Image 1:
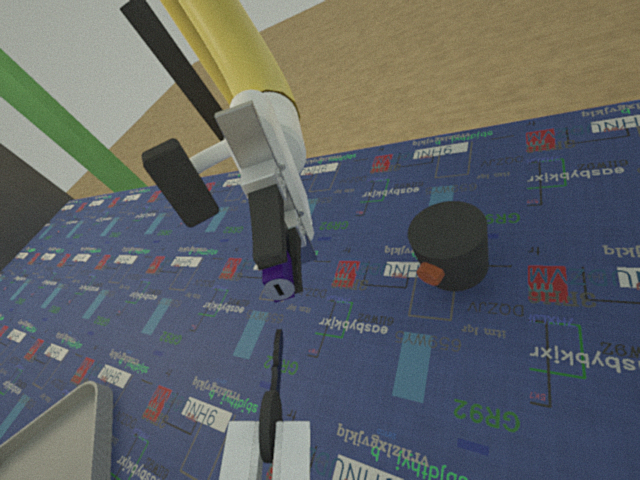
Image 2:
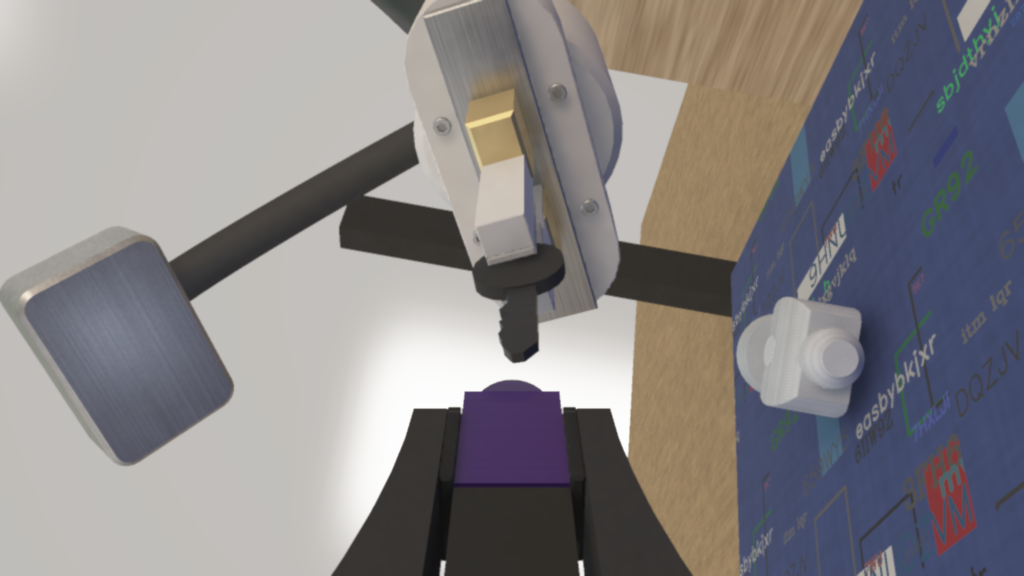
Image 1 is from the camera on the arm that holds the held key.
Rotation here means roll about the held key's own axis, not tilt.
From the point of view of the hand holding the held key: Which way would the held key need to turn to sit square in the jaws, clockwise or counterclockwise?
Clockwise
